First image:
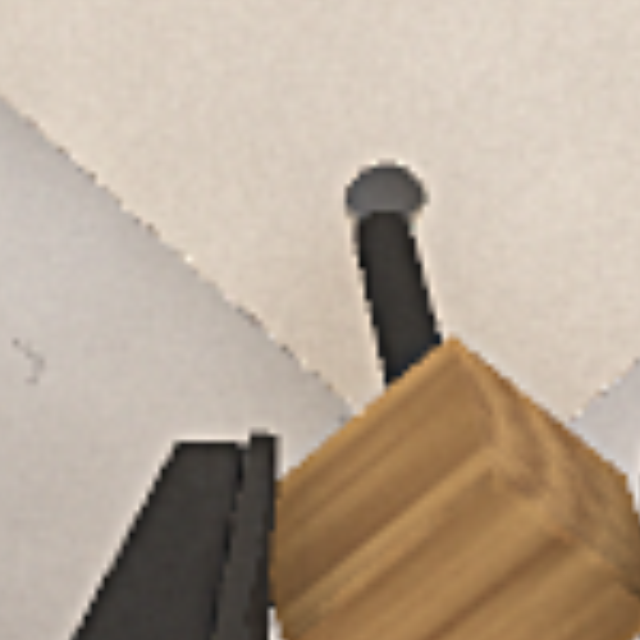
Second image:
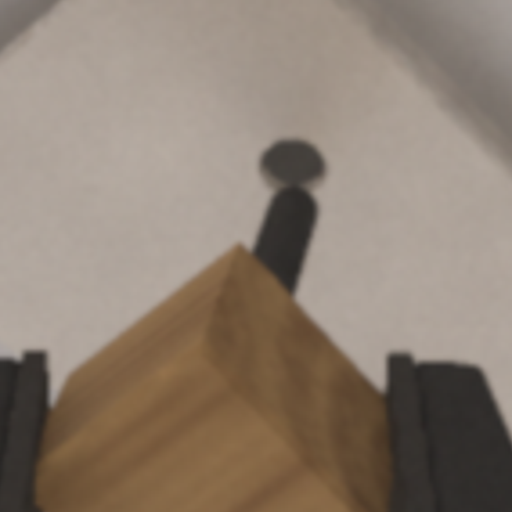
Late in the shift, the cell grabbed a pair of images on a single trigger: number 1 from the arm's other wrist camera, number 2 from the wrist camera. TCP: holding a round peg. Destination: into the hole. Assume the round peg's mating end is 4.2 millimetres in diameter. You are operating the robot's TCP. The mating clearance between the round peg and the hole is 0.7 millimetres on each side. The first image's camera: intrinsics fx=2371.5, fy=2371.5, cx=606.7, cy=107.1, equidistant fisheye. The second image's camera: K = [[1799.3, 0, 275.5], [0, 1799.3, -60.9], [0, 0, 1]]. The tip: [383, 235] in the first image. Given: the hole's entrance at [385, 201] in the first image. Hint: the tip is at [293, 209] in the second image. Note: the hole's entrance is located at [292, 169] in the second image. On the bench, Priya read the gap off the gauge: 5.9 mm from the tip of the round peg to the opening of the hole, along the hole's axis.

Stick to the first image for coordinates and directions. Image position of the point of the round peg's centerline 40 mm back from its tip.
[476, 616]
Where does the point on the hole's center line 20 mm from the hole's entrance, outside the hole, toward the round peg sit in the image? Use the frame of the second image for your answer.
[268, 314]
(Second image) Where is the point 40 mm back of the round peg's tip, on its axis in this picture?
[199, 497]
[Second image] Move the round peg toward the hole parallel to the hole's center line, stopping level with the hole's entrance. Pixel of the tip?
[300, 170]
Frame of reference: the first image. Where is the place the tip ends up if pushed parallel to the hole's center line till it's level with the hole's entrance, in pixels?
[377, 200]
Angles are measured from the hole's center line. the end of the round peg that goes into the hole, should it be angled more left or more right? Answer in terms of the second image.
left
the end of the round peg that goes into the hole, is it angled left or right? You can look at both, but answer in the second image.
right
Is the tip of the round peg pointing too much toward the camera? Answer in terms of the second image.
No
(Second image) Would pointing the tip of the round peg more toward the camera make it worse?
No
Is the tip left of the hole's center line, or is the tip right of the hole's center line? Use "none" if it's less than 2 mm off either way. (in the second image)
none
